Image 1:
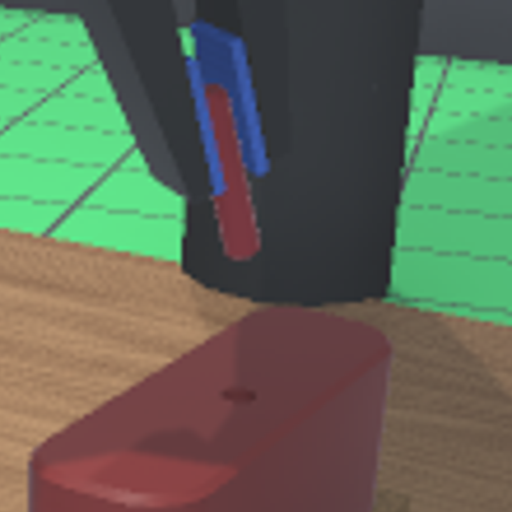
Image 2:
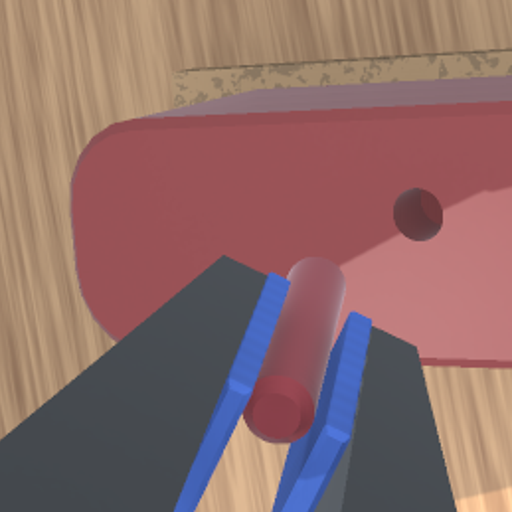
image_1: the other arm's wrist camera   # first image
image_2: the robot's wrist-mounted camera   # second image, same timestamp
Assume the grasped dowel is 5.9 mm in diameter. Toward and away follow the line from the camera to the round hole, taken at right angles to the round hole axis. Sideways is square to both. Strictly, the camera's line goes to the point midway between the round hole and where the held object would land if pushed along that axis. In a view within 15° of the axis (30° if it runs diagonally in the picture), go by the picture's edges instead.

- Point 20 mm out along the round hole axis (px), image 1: (248, 281)
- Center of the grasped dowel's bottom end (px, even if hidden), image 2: (317, 281)
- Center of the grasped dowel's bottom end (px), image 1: (244, 253)
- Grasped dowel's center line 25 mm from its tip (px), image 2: (282, 394)

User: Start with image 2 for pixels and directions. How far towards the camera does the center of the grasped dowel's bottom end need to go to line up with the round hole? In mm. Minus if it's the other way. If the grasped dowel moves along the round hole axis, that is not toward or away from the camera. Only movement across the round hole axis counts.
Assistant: 2.6

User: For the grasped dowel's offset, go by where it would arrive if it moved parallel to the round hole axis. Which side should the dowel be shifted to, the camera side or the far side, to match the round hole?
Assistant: The camera side, 2.6 mm.

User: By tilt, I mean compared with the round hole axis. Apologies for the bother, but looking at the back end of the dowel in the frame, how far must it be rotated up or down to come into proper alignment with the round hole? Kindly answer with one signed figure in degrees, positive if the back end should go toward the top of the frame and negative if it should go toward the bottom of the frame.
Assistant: +15°

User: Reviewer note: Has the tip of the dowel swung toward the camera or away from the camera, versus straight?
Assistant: The tip has swung 12° away from the camera.
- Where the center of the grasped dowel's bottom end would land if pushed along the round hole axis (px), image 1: (233, 389)
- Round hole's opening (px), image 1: (238, 395)

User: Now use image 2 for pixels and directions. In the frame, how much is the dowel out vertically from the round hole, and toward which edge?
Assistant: 1.0 mm, toward the bottom edge

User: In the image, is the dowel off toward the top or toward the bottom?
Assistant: Bottom
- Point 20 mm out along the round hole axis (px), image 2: (348, 252)
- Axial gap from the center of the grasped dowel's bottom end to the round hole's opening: 23.8 mm
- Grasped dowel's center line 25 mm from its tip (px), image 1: (212, 112)
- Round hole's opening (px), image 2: (417, 214)
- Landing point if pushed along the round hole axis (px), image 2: (403, 232)
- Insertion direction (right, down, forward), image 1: [-0.07, 0.87, 0.49]

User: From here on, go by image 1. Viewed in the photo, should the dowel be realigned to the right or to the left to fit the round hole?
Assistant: Right

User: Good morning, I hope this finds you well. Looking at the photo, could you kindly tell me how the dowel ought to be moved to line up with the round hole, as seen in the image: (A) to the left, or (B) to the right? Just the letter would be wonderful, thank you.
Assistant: B

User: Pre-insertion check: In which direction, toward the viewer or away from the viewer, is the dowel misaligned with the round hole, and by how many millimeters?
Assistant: Away from the viewer, 2.6 mm
